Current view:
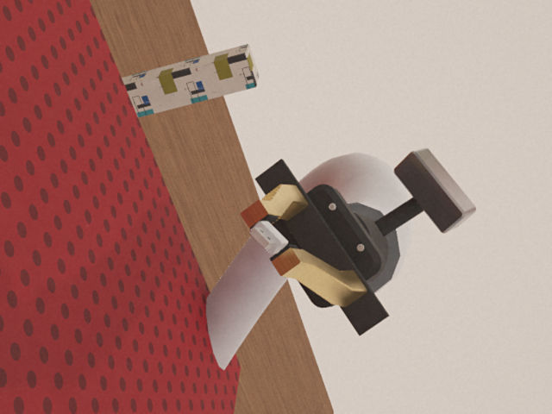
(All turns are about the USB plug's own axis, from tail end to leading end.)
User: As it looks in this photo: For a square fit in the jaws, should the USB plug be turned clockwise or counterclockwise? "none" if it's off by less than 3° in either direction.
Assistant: Clockwise
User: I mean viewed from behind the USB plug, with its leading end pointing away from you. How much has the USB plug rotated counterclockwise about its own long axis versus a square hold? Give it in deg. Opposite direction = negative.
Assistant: -11.0
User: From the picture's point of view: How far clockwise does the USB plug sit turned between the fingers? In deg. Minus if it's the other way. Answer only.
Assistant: -11.0
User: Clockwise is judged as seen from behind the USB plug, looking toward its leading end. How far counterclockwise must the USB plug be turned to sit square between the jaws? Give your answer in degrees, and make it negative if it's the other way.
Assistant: 11.0
